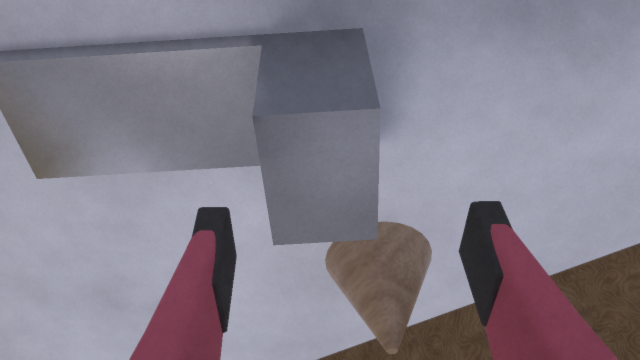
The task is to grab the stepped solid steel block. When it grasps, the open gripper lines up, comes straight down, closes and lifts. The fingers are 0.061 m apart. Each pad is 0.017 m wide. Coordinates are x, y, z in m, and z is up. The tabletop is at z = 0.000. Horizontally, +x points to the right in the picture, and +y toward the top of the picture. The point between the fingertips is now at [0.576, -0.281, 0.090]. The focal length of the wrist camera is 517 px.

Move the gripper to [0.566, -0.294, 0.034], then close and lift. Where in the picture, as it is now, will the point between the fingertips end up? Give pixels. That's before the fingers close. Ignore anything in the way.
[310, 146]

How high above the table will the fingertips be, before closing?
0.034 m

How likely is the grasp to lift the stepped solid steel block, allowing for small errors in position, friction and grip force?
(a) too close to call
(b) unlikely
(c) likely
c

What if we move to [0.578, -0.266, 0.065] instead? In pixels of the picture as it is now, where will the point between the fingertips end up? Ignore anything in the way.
[351, 131]

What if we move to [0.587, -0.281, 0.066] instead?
[379, 172]
